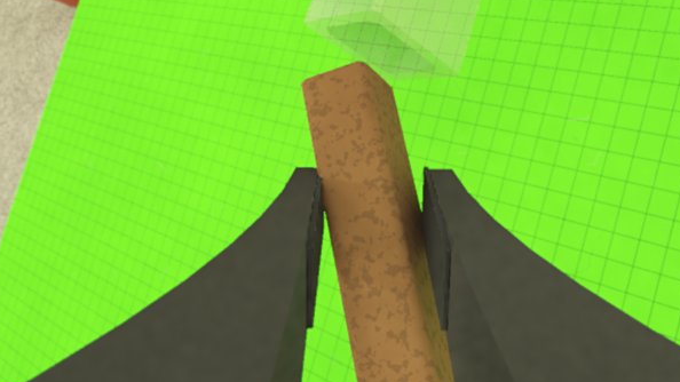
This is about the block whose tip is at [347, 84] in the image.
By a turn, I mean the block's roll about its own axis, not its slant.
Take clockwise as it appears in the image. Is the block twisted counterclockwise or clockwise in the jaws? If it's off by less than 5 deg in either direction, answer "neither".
counterclockwise
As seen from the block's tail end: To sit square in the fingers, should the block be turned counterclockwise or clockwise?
clockwise
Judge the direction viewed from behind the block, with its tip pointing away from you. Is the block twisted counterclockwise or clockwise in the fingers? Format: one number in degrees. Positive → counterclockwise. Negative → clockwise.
21
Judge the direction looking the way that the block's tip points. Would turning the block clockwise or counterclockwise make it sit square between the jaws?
clockwise
